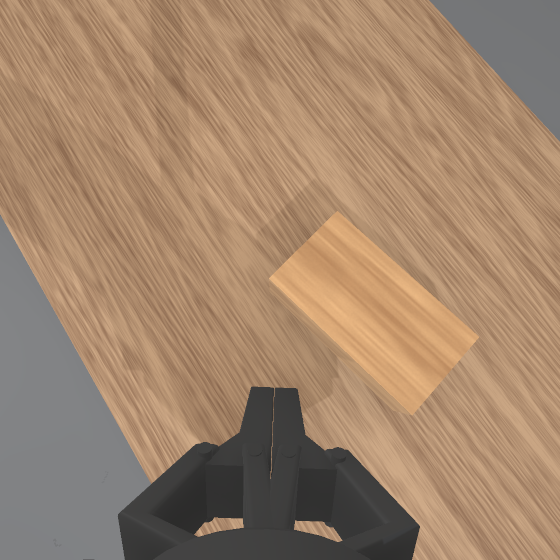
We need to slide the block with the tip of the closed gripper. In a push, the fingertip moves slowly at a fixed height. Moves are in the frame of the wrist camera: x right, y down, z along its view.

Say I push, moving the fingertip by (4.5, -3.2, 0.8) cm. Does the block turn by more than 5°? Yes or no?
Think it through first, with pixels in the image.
The push goes from (273, 410) to (383, 327).
In the image, it goes mostly right.
The center of mass is at (365, 312).
The push's line passes below the center of mass.
Pushing right, below the center of mass, turns it counterclockwise.
Answer: Yes
